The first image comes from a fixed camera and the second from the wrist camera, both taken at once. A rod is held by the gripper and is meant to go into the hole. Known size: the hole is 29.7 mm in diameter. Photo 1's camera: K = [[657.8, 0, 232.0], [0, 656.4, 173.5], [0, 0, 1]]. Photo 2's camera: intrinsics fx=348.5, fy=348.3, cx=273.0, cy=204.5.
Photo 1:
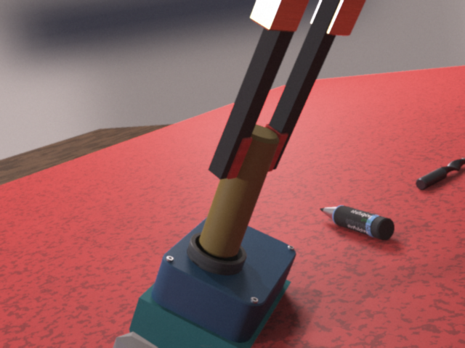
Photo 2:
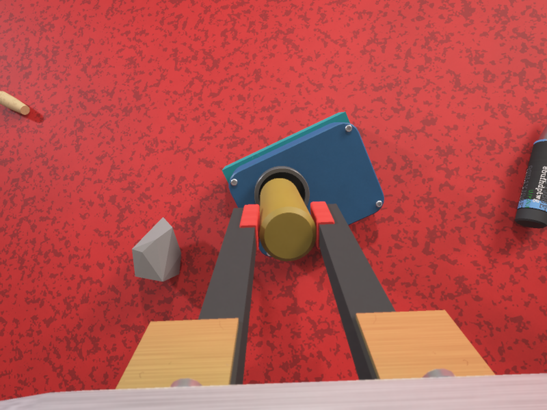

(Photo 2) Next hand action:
It's lined up and straight, so guide it straight in.
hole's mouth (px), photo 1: [218, 247]
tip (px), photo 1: [217, 248]
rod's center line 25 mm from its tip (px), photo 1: [230, 212]
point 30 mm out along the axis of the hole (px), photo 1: [234, 203]
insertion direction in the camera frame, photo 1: [-0.31, 0.88, 0.37]
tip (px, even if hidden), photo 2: [279, 196]
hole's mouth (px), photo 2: [282, 195]
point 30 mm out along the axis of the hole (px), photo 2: [285, 206]
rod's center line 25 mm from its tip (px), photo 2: [281, 206]
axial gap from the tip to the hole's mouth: 0 mm
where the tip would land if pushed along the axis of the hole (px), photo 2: [279, 196]
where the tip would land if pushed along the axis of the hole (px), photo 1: [217, 248]
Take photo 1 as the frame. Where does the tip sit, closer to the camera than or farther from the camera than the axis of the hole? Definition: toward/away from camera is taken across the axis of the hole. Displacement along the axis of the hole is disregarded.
closer
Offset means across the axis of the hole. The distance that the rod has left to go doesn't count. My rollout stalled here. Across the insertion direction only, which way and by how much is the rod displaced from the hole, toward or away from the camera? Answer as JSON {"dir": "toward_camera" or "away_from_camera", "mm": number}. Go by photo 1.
{"dir": "toward_camera", "mm": 2}
